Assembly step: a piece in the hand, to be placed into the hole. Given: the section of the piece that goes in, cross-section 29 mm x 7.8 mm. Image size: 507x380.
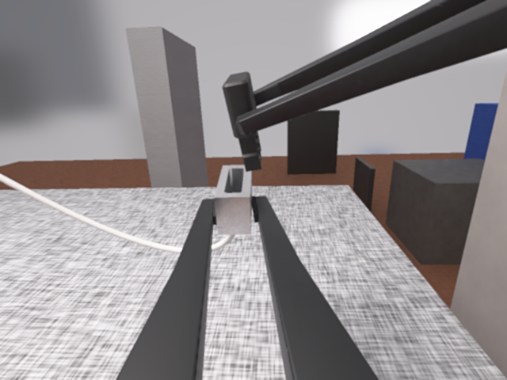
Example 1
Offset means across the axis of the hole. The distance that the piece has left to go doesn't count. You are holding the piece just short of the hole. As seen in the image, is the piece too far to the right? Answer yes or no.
Yes
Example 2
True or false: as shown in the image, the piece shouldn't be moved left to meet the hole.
False
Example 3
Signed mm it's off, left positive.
-10.7 mm
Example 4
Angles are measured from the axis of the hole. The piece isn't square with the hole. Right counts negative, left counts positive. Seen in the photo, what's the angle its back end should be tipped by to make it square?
-10°
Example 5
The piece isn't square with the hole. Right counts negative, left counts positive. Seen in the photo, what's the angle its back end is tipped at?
10°
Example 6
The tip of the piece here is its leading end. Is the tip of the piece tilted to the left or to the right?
The tip is tilted to the right.
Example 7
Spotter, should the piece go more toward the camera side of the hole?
No
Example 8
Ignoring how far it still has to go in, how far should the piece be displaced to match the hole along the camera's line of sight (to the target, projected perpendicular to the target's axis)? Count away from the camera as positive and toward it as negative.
+7.6 mm
